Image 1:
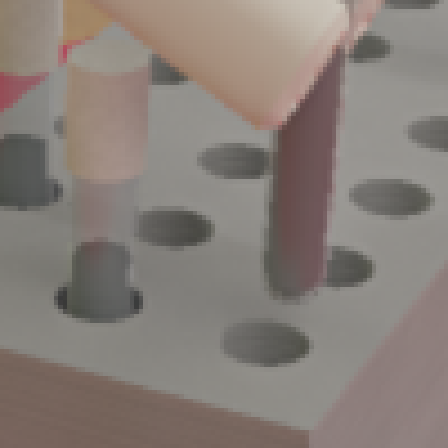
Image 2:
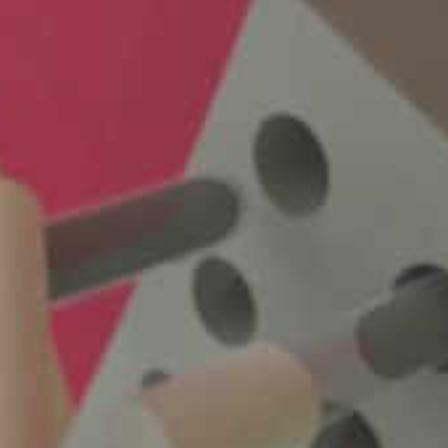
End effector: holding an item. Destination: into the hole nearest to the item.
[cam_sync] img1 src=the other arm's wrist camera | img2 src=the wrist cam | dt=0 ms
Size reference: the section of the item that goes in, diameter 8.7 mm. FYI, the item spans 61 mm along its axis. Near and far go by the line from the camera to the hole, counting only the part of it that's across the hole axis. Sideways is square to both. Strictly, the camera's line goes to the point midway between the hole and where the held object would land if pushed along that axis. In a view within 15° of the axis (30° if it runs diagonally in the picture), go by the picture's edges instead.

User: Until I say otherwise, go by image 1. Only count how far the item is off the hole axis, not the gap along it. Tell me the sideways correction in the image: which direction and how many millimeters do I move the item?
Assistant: Left, 2.7 mm
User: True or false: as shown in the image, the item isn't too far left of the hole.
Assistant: True
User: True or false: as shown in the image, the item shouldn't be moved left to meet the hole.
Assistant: False
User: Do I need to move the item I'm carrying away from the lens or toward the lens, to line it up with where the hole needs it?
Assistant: I need to move it toward the lens.
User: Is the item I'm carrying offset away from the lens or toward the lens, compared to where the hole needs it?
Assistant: It's offset away from the lens.
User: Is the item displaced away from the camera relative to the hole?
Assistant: Yes
